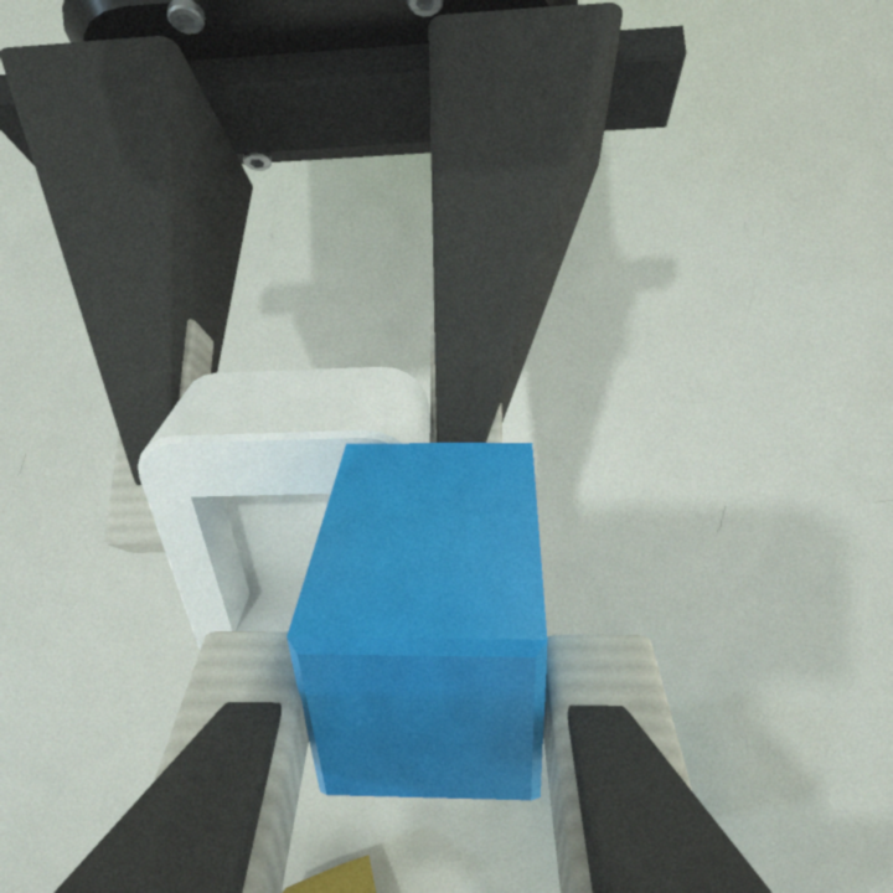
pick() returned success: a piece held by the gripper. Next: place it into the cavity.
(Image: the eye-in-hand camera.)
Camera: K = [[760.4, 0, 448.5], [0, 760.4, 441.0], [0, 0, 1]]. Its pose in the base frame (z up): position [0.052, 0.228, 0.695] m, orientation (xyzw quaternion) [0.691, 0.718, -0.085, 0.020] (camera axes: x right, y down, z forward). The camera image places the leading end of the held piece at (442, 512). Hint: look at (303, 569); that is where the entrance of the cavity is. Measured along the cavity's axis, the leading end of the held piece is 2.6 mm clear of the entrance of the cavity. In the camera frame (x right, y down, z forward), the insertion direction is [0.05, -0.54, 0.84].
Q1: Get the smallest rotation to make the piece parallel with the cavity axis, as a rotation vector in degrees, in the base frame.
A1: [0, 0, 0]

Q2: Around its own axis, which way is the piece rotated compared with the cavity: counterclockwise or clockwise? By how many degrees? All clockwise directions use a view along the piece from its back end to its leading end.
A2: Clockwise, 2°

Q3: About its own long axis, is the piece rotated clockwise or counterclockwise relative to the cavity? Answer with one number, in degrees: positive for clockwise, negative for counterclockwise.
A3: 2

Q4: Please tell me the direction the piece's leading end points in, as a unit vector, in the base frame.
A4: [-0.61, -0.09, -0.79]

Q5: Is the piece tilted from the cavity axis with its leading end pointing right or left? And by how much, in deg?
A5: 0°

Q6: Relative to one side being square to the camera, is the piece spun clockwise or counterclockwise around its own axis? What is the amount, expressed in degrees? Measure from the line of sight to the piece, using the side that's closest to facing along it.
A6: Counterclockwise, 7°

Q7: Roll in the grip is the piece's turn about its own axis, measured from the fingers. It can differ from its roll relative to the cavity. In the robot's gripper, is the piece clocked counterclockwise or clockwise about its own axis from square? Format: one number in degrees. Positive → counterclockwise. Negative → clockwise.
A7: 3

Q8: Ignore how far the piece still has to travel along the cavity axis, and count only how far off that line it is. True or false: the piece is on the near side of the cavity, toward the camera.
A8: True
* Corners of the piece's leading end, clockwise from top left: (356, 445), (523, 445), (521, 572), (371, 571)
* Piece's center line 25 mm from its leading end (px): (425, 693)
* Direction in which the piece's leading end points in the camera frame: [0.05, -0.54, 0.84]
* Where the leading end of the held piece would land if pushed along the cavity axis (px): (444, 498)
